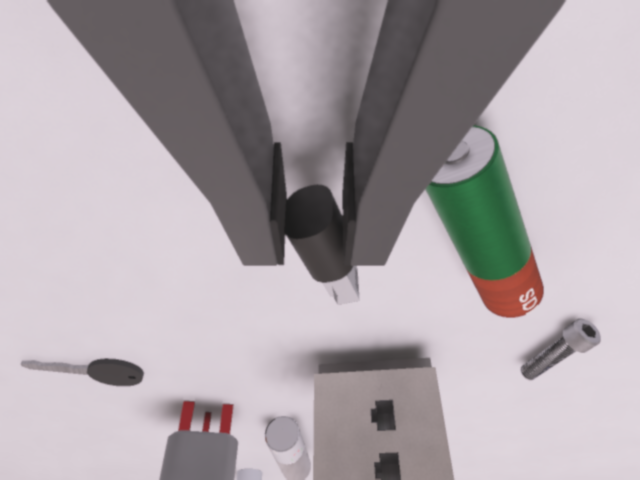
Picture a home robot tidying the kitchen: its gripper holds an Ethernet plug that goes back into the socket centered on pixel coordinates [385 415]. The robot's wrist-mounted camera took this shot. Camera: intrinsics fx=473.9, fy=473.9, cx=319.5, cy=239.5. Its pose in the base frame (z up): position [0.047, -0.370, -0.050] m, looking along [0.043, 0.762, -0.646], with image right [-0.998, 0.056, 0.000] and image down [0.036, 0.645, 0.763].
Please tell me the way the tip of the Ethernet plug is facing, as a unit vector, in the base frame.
[-0.28, 0.96, 0.01]
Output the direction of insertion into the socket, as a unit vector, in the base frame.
[-0.08, 1.00, 0.00]
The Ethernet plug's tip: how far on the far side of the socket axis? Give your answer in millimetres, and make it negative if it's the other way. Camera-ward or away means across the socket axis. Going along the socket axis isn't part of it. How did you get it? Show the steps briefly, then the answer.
Tip at [348, 286], socket at [385, 415]
Gap along the axis ≈ 84.3 mm
Pushed straight in, it lands at [366, 397]
Its miss has a component of 19.1 px further from the camera
Scale that way ≈ 2.35 px/mm
Offset = 19.1 / 2.35 = 8.1 mm
Answer: 8.1
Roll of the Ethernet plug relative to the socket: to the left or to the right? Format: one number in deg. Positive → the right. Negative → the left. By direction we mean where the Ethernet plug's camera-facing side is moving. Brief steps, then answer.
Across its tip, its midline runs from [333, 289] to [362, 283]
Matched to the socket, that would run from [333, 289] to [362, 283]
So it's rolled about 0°
Answer: 0
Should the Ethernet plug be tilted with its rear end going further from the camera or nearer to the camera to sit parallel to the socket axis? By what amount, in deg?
1 deg nearer
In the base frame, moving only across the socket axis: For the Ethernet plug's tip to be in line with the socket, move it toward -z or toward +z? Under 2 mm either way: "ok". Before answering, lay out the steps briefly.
Move to the right ≈ 7.0 mm, along [-1.00, -0.08, -0.05]
Move further from the camera ≈ -8.1 mm, along [0.05, 0.00, -1.00]
z: 7.0 × -0.05 + -8.1 × -1.0 = 7.8 mm
Answer: +z
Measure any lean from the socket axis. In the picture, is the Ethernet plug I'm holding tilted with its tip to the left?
No
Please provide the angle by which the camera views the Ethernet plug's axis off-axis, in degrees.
38
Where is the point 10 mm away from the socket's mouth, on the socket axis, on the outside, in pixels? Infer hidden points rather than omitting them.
[384, 406]
